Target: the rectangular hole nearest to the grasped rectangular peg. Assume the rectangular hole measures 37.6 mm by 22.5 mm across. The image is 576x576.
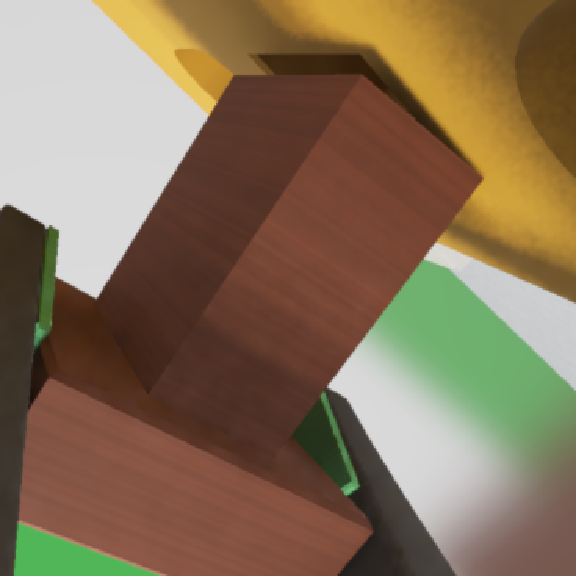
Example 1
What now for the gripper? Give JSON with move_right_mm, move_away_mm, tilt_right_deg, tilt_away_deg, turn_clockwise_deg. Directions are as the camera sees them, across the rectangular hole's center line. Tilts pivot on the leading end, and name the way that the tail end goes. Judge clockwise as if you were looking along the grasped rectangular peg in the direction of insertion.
{"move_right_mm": -0.3, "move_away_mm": 7.4, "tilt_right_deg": -9, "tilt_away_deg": 0, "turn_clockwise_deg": -2}
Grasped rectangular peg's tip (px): (341, 119)
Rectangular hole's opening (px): (345, 112)
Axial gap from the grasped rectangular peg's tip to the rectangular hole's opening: 3 mm
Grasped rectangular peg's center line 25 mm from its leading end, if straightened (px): (218, 257)
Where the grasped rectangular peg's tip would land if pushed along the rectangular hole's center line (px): (356, 103)
